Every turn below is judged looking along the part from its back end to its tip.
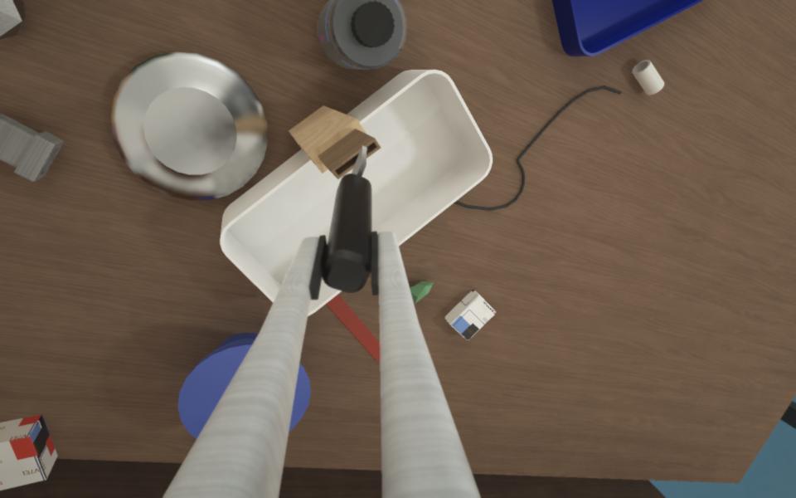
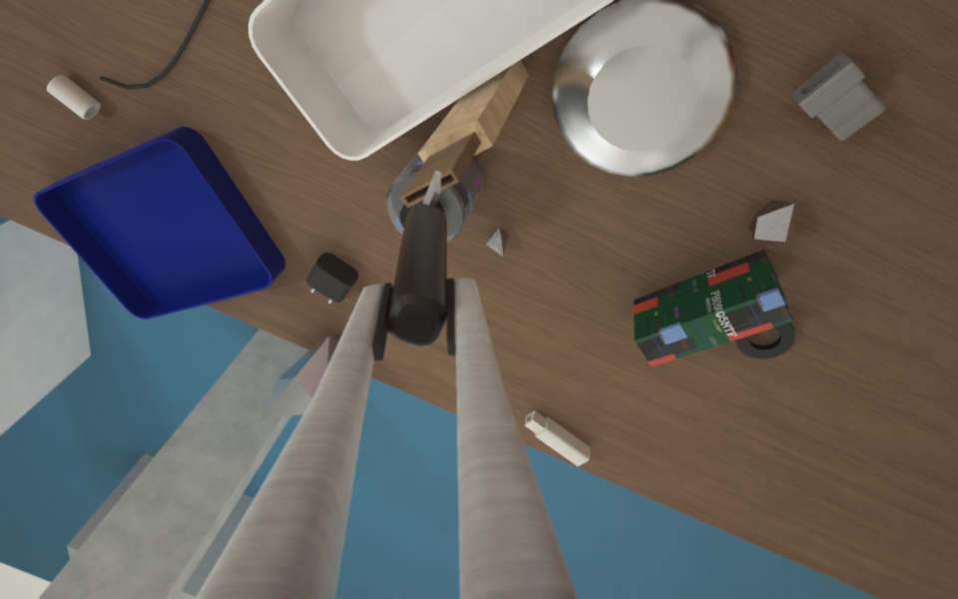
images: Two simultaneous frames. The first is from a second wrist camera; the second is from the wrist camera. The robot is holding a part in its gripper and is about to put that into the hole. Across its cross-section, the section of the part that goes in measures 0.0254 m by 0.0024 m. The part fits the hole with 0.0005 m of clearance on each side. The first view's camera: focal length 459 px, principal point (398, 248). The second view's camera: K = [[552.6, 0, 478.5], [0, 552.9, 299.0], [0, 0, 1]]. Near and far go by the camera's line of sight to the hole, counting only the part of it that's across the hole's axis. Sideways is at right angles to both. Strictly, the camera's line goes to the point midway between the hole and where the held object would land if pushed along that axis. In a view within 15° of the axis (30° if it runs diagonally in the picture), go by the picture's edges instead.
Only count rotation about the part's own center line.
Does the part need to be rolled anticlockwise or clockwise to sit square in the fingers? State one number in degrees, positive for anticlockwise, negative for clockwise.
+26

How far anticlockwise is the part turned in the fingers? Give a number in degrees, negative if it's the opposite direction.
-26

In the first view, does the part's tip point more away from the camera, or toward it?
Away

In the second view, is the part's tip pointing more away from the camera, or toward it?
Away
